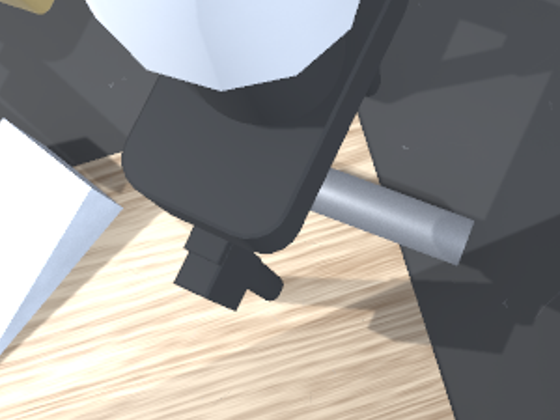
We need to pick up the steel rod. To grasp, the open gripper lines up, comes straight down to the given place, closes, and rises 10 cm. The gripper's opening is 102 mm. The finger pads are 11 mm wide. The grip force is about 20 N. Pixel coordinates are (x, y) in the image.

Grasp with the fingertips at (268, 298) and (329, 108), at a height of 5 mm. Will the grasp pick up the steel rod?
No
